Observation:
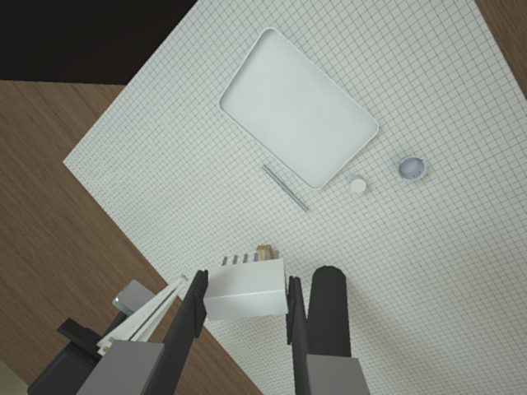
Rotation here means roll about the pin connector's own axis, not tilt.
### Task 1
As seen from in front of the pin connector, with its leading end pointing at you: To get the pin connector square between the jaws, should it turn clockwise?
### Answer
no

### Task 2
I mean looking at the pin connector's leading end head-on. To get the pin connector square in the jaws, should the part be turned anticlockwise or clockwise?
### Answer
anticlockwise
